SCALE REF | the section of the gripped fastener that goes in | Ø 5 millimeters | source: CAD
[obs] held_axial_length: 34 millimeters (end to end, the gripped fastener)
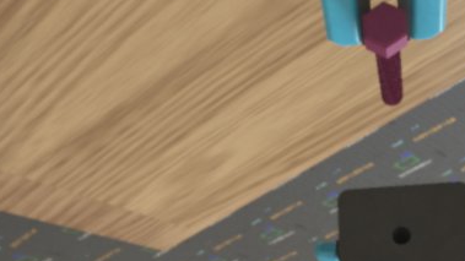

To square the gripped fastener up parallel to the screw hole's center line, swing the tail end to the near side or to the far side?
far side
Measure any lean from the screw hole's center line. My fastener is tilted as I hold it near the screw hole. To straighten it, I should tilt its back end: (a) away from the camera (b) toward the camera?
a
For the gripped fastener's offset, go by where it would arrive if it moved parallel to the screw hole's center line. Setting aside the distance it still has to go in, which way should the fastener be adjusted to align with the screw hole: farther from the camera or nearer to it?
Nearer
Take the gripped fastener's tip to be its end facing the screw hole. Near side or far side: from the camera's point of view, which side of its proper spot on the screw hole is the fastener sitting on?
Far side
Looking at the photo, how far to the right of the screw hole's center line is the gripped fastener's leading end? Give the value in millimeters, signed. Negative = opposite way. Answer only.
-1
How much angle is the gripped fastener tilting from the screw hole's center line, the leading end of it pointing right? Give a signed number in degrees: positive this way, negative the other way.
1
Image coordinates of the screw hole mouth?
(401, 235)
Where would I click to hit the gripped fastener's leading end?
(392, 96)
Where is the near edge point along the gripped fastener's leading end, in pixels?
(392, 106)
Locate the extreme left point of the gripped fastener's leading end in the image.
(381, 97)
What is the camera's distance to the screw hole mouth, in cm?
18.7 cm
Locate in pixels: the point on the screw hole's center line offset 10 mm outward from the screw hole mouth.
(400, 222)
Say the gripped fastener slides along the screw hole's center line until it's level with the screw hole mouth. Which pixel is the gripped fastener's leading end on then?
(396, 169)
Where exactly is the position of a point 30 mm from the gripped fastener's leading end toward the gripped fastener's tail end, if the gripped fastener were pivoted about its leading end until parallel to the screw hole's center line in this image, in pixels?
(388, 9)
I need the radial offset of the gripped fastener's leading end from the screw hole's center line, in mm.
20 mm
